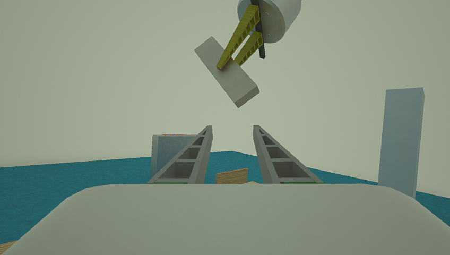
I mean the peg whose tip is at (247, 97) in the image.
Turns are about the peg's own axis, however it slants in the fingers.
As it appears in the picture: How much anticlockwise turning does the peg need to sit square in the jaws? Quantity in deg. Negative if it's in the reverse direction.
-4

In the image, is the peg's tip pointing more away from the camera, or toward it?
toward
